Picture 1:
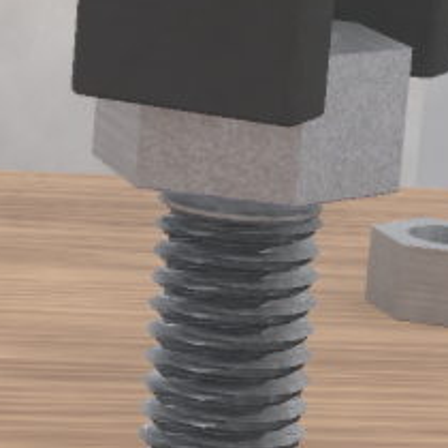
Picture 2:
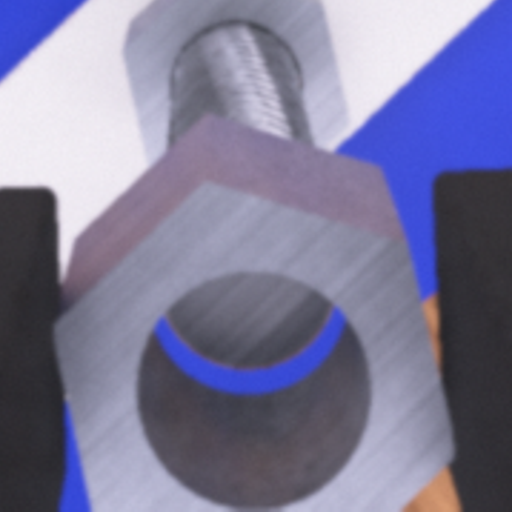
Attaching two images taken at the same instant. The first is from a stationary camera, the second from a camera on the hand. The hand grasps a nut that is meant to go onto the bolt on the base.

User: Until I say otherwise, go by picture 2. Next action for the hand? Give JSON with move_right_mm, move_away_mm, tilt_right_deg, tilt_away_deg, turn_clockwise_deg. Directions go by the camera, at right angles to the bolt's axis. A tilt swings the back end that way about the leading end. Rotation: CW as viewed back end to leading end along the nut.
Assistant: {"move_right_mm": 0.0, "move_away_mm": 0.0, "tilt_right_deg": 0, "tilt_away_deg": 0, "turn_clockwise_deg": 0}
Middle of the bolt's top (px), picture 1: (241, 194)
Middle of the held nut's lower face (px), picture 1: (243, 174)
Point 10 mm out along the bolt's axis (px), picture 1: (248, 110)
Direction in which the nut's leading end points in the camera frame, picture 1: [-0.08, 0.98, 0.16]
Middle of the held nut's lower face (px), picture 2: (248, 291)
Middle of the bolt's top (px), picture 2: (247, 279)
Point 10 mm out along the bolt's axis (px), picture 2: (250, 331)
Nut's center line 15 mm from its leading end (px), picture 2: (253, 377)
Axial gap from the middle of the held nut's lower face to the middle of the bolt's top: 2 mm
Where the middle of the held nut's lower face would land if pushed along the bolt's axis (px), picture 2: (247, 279)
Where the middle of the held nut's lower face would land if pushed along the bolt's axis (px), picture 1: (241, 194)
